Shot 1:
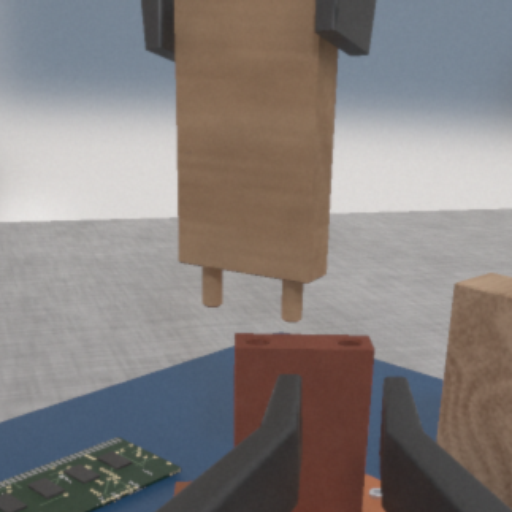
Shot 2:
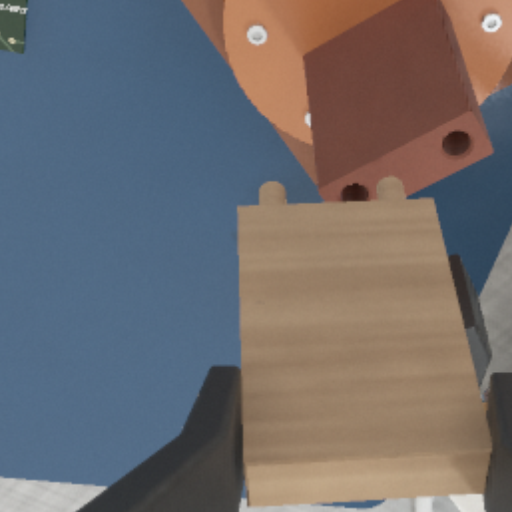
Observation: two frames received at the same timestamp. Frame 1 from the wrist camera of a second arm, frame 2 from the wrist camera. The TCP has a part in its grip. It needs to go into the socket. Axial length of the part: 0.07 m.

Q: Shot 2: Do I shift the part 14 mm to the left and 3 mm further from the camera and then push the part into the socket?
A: No. That move goes the wrong way. Twist the part 30° anticlockwise, as seen from its rear end. Move the part 14 mm to the right and 3 mm further from the camera. Then slide it straight in.
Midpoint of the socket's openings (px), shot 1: [303, 341]
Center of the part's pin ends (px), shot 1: [251, 312]
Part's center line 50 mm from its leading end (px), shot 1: [254, 97]
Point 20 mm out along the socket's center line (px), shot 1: [307, 259]
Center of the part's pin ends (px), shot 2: [330, 188]
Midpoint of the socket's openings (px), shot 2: [405, 171]
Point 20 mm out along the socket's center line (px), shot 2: [419, 236]
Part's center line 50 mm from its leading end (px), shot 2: [355, 378]
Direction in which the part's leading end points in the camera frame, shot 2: [-0.08, -0.71, 0.69]
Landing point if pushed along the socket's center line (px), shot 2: [329, 173]
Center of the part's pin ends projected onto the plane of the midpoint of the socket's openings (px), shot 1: [250, 330]
